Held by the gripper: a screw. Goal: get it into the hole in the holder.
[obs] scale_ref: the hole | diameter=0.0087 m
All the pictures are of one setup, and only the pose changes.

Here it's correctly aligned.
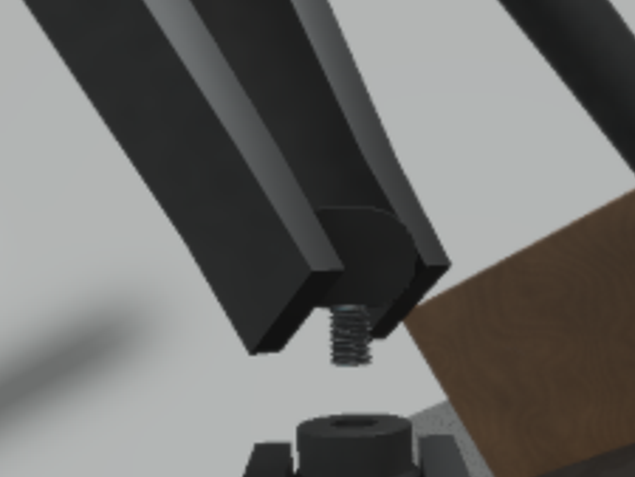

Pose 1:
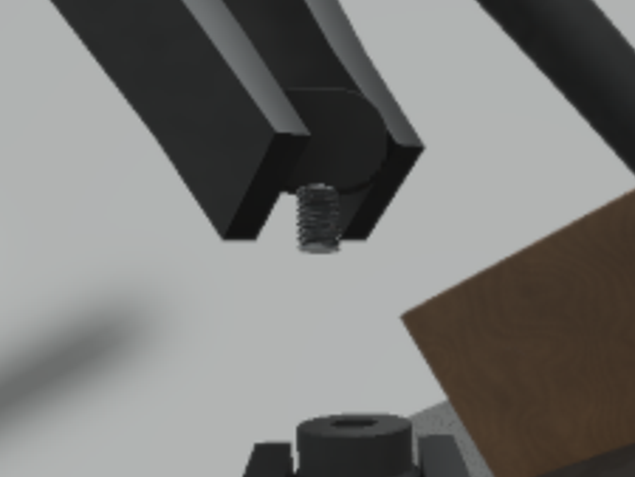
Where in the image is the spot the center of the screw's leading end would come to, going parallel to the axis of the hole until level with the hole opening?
[327, 424]
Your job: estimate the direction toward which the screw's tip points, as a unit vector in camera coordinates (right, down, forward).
[0.01, 1.00, 0.04]
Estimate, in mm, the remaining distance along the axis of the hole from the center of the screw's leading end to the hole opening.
31 mm

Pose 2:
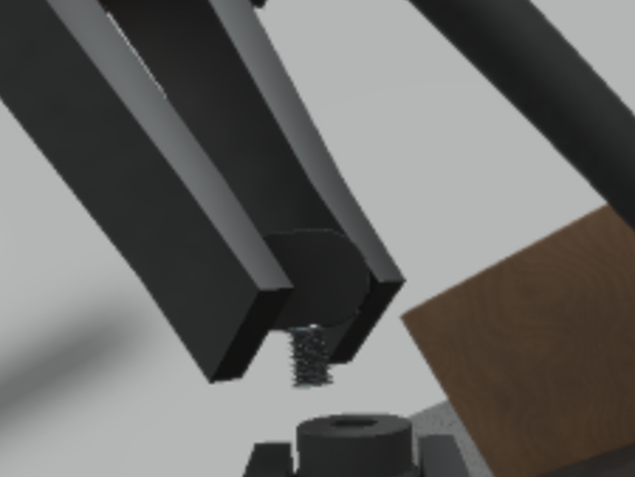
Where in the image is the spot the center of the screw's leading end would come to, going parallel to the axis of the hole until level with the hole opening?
[315, 424]
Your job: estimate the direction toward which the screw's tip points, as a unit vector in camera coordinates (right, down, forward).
[0.11, 0.99, 0.12]
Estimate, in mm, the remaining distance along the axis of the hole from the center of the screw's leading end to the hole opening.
7 mm
